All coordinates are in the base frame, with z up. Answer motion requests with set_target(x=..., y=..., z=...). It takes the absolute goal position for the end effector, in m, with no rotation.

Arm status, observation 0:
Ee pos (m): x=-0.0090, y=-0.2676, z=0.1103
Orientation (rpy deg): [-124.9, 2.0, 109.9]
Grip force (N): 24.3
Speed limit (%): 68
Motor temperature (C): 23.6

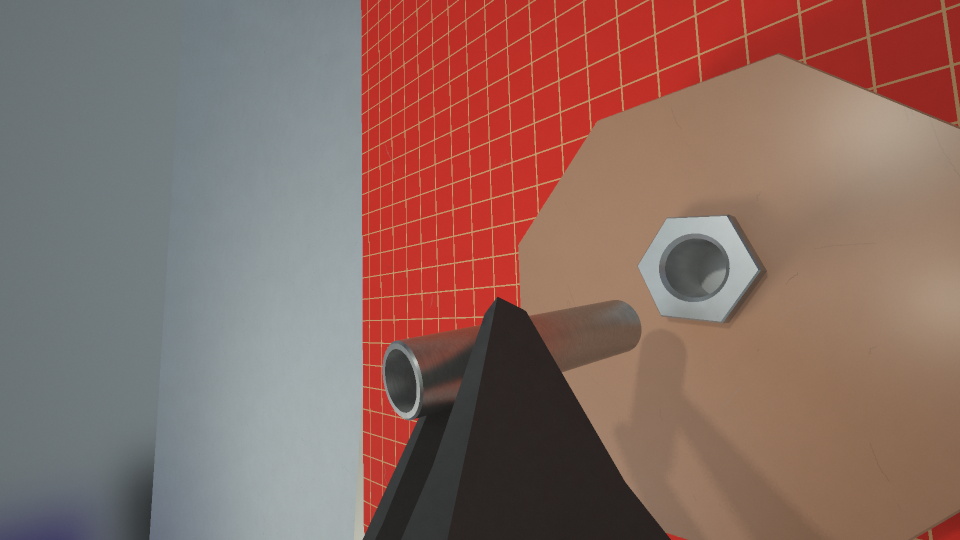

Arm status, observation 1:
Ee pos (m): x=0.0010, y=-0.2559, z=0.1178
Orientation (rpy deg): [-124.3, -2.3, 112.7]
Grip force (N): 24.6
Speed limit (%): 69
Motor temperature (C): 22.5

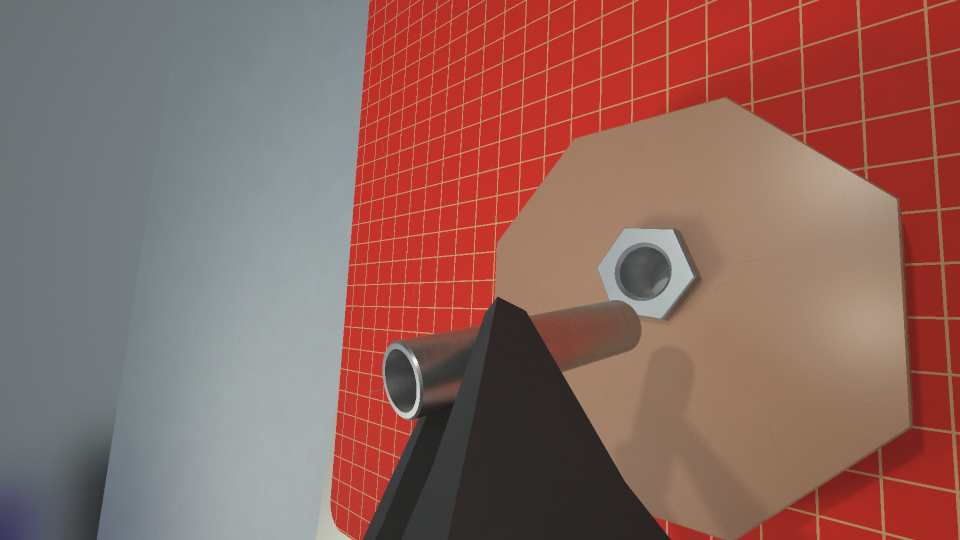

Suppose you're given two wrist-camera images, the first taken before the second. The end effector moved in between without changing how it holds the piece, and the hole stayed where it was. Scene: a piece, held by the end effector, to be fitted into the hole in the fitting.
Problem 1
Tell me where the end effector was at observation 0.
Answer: x=-0.0090, y=-0.2676, z=0.1103
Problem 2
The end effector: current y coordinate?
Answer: -0.2559 m
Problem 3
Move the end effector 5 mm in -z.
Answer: set_target(x=0.0010, y=-0.2559, z=0.1128)
